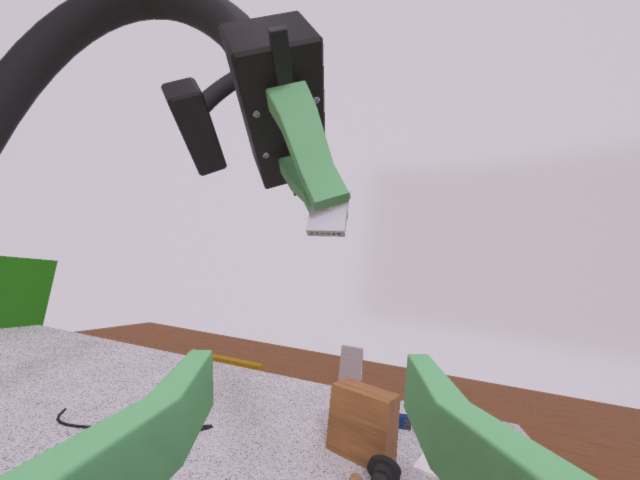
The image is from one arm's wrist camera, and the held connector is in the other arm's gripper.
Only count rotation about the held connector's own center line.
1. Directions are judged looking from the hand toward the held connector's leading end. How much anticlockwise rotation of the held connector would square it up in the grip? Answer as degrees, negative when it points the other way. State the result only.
6
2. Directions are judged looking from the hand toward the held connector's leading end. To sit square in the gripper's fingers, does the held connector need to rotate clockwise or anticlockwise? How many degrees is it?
anticlockwise, 6°
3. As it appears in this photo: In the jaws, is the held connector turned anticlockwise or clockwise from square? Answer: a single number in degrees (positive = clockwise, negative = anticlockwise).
-6
